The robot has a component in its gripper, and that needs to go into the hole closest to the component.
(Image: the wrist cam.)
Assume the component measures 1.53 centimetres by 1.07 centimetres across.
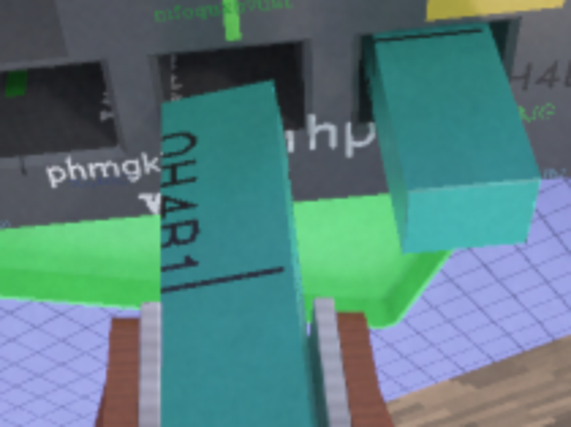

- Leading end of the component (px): (225, 121)
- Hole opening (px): (234, 98)
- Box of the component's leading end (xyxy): [161, 79, 285, 161]
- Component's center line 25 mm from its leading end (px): (232, 249)
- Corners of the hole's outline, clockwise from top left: (156, 60), (303, 45), (305, 134), (171, 147)
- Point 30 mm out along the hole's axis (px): (244, 259)
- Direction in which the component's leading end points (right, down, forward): [-0.03, -0.77, 0.63]
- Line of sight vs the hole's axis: 38°
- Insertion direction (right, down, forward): [-0.03, -0.79, 0.61]
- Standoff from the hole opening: 1 mm
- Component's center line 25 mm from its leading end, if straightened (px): (232, 253)
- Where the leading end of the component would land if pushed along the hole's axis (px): (224, 116)
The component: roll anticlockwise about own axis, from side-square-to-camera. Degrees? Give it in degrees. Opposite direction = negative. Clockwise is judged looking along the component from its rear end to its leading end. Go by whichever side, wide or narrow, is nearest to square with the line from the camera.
10
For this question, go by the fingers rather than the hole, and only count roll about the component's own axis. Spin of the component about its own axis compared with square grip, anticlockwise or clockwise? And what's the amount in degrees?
12° anticlockwise
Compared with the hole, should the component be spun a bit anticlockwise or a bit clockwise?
clockwise
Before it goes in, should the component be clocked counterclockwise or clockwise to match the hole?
clockwise
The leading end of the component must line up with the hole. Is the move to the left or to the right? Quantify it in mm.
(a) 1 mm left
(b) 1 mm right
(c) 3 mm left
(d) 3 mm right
b
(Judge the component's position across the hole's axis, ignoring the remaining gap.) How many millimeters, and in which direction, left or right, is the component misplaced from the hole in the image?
1 mm, left
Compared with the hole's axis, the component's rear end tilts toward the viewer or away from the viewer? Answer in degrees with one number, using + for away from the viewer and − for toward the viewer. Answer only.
-1
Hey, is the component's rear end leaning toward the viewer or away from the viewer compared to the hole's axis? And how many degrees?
1° toward
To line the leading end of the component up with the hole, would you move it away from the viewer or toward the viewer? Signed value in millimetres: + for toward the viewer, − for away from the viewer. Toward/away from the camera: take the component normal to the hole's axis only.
3
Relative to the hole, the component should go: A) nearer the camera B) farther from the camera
A
